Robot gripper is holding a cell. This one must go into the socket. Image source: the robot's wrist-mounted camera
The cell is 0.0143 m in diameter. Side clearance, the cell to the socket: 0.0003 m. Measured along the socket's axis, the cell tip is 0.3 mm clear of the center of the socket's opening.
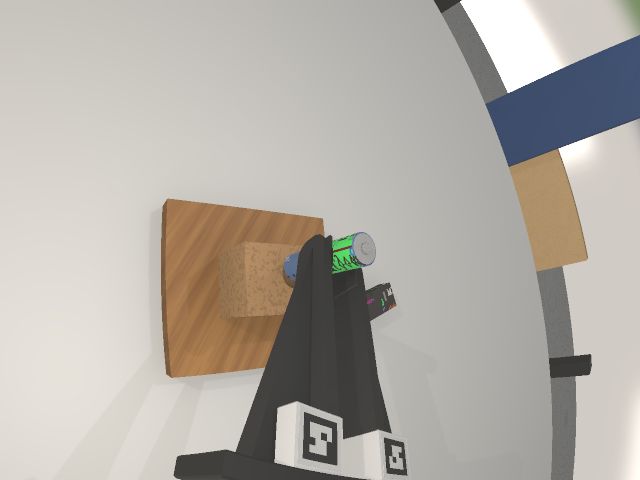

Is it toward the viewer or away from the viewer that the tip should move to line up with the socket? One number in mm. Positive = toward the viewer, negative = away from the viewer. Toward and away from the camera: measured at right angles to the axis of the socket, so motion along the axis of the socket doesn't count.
1.1

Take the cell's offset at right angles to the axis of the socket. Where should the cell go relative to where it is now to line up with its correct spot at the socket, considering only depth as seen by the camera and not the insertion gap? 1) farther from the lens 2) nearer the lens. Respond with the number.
2

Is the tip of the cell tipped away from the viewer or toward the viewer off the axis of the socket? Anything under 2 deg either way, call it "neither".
neither

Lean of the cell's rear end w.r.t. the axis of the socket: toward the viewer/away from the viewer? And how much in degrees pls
Away, 1 deg

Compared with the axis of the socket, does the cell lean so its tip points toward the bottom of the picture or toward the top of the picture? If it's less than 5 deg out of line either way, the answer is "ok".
ok

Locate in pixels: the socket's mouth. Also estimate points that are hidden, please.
(294, 274)

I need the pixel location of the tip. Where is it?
(295, 267)

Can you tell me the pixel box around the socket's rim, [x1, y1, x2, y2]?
[282, 260, 306, 288]

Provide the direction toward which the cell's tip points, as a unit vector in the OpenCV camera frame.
[-0.63, 0.21, 0.75]

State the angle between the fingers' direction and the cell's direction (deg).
64 deg

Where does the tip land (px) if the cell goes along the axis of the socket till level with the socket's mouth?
(294, 267)
